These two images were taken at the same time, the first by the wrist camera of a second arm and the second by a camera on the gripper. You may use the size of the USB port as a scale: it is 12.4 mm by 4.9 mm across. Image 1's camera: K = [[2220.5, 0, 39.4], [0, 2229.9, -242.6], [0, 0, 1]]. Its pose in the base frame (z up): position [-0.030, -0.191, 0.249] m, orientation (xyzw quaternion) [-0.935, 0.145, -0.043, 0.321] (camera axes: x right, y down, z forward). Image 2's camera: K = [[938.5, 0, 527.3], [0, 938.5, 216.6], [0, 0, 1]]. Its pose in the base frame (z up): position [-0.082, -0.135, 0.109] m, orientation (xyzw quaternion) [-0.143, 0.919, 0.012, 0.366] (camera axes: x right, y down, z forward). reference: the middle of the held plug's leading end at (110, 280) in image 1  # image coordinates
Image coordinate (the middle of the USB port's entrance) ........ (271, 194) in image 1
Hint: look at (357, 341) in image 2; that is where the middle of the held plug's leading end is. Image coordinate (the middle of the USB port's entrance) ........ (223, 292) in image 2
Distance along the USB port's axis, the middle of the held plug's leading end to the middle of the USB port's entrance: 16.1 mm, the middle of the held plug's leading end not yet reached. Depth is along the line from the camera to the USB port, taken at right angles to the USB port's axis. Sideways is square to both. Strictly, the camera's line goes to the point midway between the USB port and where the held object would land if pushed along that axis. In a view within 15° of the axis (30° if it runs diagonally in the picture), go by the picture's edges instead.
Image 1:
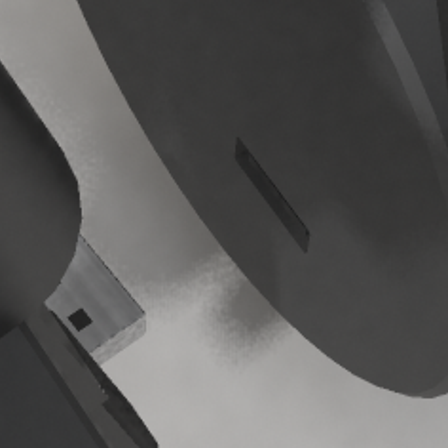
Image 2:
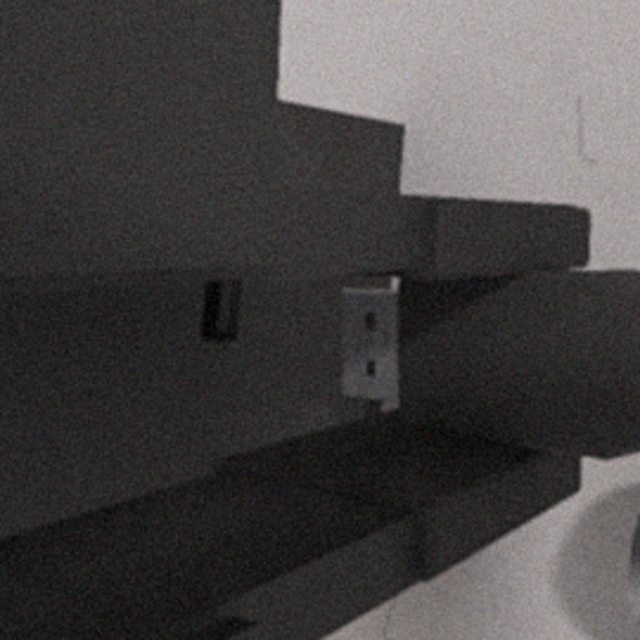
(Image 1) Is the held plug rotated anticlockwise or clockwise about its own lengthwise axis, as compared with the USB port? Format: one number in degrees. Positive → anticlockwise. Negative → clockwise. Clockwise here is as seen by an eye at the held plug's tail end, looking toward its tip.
3

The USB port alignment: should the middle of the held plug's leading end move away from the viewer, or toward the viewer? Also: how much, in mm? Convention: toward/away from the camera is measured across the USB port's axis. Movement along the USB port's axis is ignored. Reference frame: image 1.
9.6 mm toward

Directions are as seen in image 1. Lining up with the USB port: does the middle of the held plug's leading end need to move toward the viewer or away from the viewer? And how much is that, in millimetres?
9.6 mm toward

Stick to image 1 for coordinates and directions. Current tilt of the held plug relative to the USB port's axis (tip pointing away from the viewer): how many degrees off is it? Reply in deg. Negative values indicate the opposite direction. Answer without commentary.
3

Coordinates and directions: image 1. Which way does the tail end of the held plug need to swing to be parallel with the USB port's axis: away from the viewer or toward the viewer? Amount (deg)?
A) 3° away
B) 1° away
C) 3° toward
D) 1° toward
A
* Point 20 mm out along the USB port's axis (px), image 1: (101, 295)
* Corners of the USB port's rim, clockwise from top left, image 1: (237, 135), (310, 233), (306, 255), (234, 158)
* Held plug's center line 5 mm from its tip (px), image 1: (70, 307)
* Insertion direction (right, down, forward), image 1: [0.85, -0.42, 0.31]
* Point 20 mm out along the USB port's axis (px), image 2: (317, 308)
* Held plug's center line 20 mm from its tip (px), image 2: (471, 350)
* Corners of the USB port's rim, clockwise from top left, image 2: (209, 241), (245, 243), (236, 342), (199, 343)
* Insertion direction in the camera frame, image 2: [-0.73, -0.03, 0.68]
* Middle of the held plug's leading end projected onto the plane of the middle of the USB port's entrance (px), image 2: (281, 326)
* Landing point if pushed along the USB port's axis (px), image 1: (242, 202)

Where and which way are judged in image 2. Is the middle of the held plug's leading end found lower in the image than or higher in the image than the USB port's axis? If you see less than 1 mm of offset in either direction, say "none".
Lower

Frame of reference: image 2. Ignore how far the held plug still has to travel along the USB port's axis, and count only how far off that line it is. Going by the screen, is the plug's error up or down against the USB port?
The error is down on the screen.
